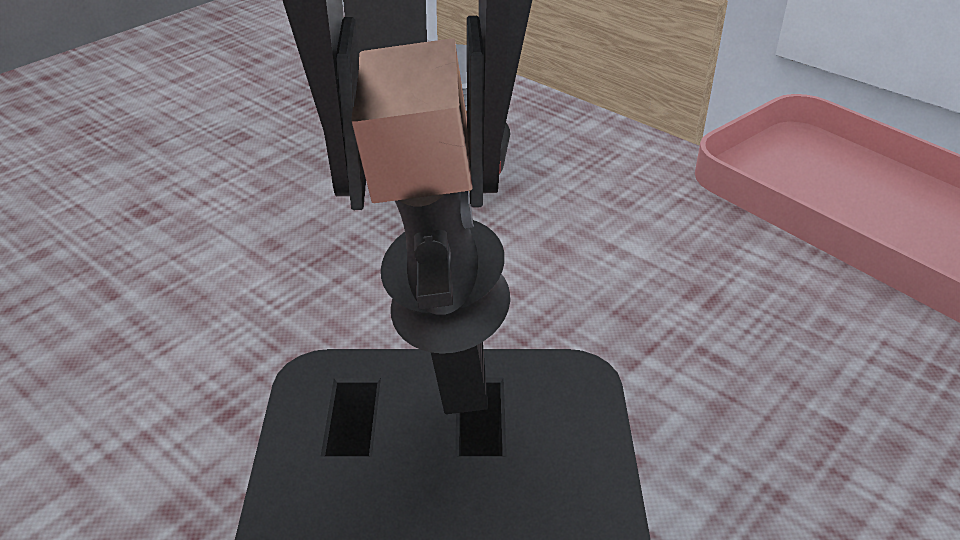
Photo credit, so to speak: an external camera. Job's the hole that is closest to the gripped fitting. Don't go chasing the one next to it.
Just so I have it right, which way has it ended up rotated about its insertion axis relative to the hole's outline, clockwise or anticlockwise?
Anticlockwise
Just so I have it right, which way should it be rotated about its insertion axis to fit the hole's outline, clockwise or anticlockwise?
Clockwise
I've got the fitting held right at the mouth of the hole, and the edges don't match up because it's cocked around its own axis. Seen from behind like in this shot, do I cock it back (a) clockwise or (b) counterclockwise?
a
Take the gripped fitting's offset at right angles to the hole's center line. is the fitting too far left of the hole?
yes
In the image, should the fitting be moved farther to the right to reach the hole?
Yes
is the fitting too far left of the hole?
yes
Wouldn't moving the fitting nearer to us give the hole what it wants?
Yes
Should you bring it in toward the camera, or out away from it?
In toward the camera
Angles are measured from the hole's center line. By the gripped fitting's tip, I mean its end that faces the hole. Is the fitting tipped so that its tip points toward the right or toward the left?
Its tip points toward the right.
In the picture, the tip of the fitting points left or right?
right
